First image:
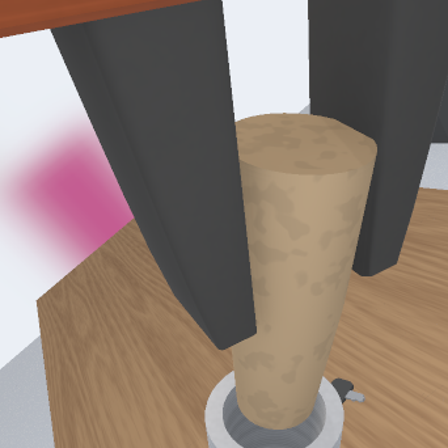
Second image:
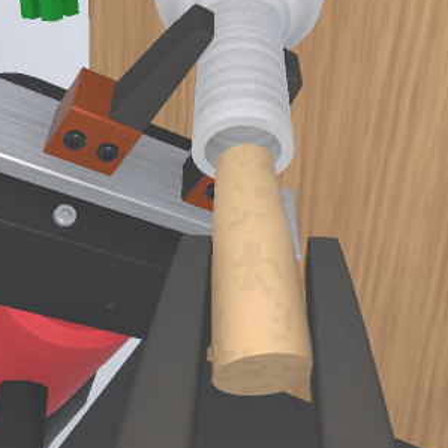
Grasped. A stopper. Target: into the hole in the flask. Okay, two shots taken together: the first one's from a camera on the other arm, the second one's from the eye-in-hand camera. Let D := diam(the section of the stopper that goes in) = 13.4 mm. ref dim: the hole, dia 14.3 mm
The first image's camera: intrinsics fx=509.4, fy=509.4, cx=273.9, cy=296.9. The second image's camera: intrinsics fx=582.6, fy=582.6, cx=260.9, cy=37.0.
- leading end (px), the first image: (275,397)
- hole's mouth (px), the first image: (274,410)
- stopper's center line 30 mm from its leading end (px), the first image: (294,197)
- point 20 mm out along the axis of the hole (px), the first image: (274,299)
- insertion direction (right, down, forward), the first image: [0.00, 0.77, 0.64]
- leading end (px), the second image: (244,163)
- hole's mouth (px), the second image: (243,152)
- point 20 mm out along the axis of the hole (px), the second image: (245,249)
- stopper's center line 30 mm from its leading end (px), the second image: (260,331)
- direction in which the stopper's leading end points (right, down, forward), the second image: [-0.10, -0.64, 0.76]
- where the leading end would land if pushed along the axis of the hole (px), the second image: (244,151)
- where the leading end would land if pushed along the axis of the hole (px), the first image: (275,409)
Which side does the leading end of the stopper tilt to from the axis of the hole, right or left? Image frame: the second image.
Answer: left
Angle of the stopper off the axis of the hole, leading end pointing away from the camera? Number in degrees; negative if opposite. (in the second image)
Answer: -1
